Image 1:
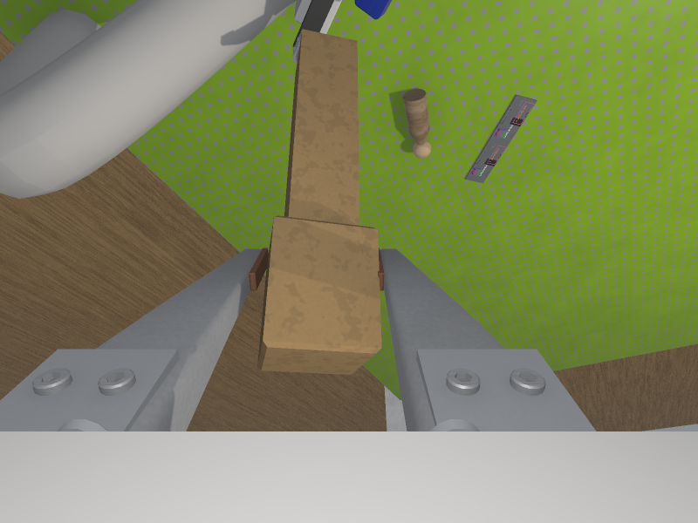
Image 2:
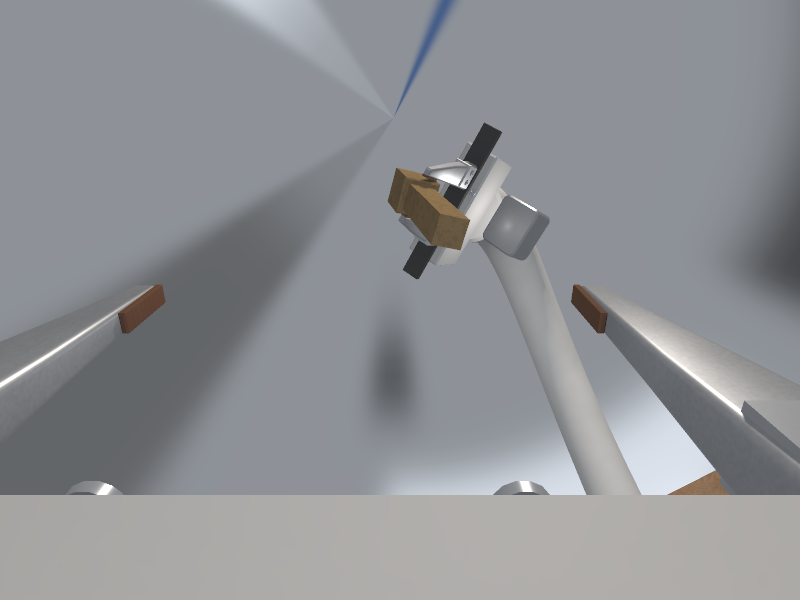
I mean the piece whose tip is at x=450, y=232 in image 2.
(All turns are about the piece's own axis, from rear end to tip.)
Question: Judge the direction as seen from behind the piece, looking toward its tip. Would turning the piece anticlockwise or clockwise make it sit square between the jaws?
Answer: Anticlockwise

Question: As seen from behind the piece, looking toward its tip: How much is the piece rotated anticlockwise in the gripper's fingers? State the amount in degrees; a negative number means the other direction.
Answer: -13

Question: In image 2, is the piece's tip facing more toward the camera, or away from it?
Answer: Toward
